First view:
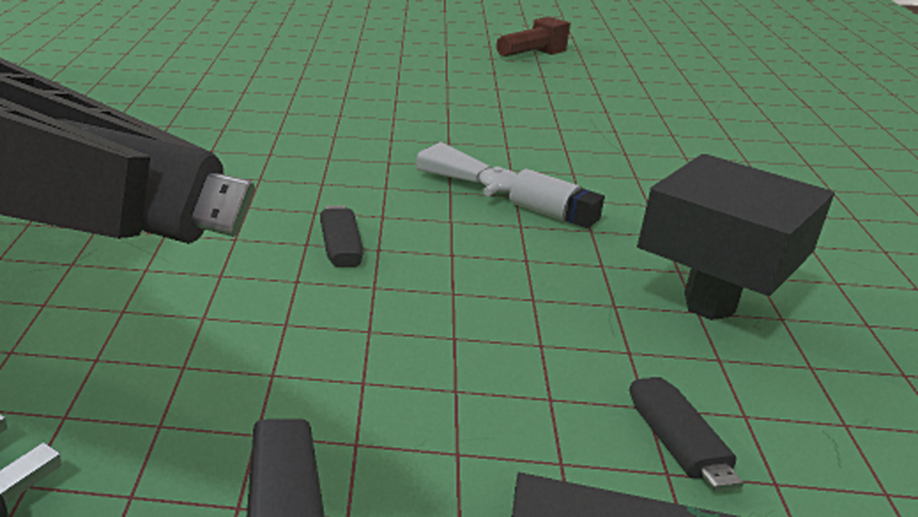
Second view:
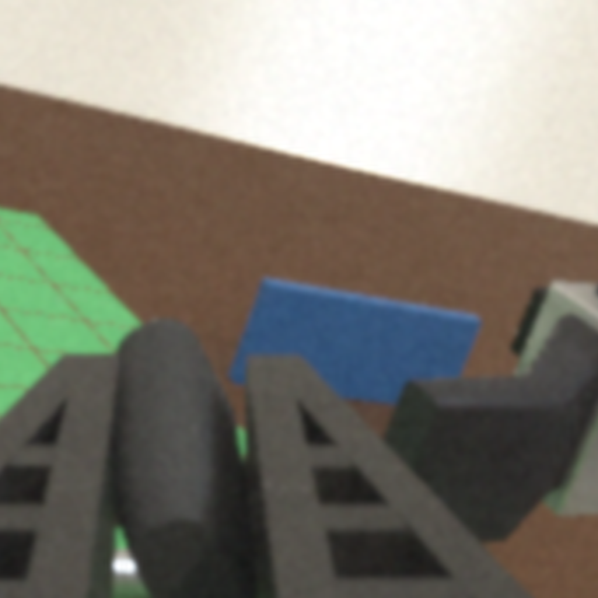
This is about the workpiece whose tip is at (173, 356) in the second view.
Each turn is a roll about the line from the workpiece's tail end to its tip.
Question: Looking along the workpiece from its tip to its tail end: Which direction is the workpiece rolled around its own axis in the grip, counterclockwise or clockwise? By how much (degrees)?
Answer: clockwise, 26°
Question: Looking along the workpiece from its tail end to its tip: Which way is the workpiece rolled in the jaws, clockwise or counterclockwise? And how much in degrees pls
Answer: counterclockwise, 26°
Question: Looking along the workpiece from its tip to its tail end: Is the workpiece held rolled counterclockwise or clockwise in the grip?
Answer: clockwise
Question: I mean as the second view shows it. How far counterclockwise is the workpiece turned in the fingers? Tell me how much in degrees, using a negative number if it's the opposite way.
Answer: 26
